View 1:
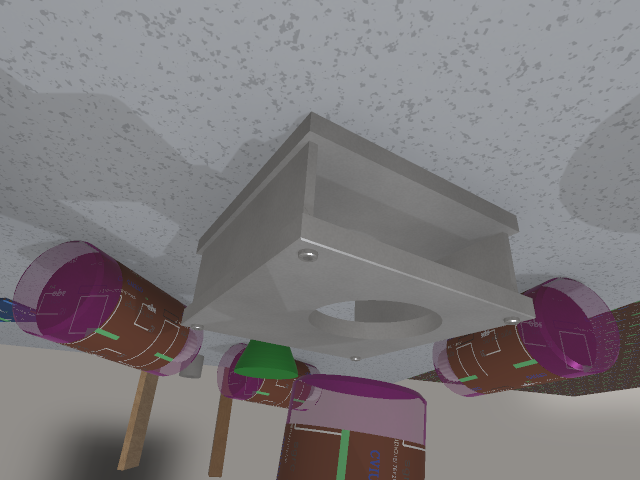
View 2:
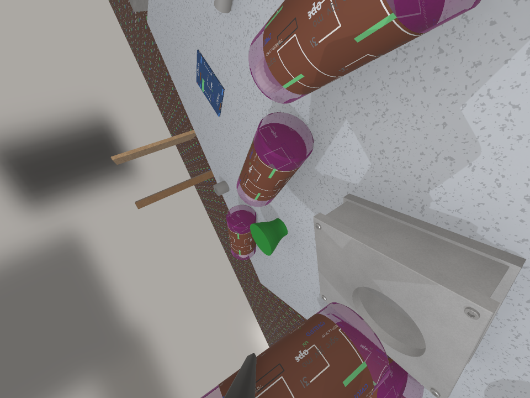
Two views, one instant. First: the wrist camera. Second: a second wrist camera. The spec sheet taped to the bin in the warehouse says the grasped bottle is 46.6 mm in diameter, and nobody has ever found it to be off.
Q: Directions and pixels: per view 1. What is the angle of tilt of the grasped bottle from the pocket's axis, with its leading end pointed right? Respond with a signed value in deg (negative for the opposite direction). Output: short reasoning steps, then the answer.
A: Leading end at (359, 387)
20 mm back along its center line: (352, 450)
If it were straight, that would be at (358, 451)
The difference has a component of 5.7 px left
At about 3.04 px/mm, that's 5.7 / 3.04 = 1.9 mm
Its tail end leans asin(1.9 / 20) = 5° that way, so its leading end points right
Answer: 5
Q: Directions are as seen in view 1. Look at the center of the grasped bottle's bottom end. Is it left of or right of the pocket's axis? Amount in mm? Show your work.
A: Leading end at (359, 387), pocket at (374, 322)
Gap along the axis ≈ 23.4 mm
Pushed straight in, it lands at (359, 323)
Its miss has a component of 14.3 px left
Scale that way ≈ 2.67 px/mm
Offset = 14.3 / 2.67 = 5.4 mm
Answer: left, 5.4 mm
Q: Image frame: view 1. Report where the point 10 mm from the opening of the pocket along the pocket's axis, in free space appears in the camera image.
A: (374, 349)
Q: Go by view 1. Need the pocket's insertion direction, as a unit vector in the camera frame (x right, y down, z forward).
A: [0.05, -0.89, 0.46]
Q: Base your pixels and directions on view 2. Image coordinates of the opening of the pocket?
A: (384, 320)
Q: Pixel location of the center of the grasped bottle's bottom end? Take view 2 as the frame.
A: (356, 336)
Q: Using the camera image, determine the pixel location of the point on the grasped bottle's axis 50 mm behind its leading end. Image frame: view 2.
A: (292, 392)
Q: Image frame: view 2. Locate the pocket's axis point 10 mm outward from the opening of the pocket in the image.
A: (375, 330)
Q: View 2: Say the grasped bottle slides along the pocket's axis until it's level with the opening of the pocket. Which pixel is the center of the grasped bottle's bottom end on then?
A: (378, 312)
